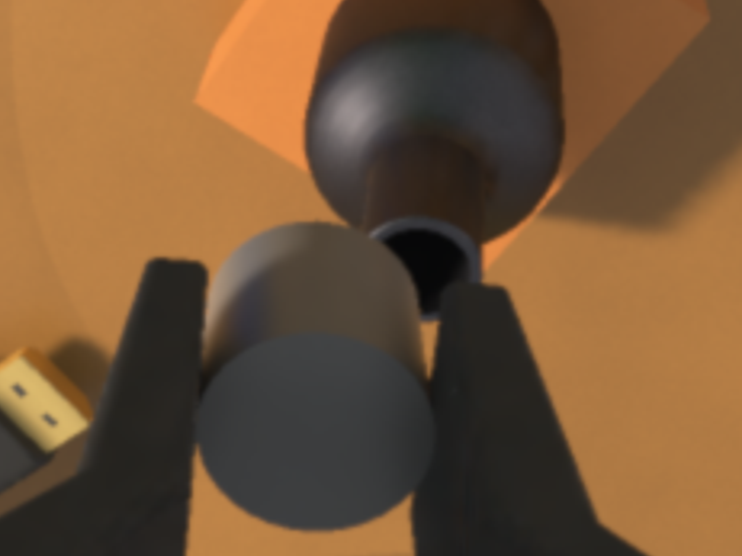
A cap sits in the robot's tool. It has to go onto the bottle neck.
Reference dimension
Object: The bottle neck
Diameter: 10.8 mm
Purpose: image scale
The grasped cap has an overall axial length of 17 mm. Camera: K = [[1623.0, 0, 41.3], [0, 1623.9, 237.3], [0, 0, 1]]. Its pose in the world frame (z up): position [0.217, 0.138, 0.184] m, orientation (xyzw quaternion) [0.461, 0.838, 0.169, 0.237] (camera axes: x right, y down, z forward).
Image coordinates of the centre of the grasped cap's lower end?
(311, 312)

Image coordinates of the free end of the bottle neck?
(419, 272)

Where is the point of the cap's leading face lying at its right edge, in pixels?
(416, 322)

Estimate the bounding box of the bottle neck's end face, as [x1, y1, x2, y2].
[356, 218, 483, 324]

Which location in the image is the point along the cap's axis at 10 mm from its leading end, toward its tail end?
(312, 379)

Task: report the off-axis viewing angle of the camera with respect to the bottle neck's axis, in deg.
31°

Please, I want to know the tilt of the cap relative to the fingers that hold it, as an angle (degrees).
0°

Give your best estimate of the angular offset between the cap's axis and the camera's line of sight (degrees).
29°

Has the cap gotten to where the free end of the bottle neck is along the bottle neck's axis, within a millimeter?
No

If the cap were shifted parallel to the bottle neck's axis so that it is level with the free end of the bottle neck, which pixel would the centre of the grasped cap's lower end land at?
(330, 213)

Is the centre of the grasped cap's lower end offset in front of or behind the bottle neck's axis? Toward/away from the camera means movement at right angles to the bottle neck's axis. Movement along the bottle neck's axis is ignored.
In front

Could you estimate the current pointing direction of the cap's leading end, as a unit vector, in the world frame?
[0.12, -0.06, -0.99]

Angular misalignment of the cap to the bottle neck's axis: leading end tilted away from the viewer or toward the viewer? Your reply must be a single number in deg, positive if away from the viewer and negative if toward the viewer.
5

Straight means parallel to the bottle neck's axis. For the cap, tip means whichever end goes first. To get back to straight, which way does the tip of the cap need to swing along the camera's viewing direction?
Toward the camera

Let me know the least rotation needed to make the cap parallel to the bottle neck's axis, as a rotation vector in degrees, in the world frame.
[3, 7, 0]

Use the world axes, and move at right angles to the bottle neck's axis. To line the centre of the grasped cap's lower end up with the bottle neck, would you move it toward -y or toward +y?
+y

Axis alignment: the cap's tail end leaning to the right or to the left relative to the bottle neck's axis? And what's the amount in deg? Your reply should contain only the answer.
Right, 6°

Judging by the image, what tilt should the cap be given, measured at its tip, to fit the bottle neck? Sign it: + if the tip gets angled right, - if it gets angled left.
6°
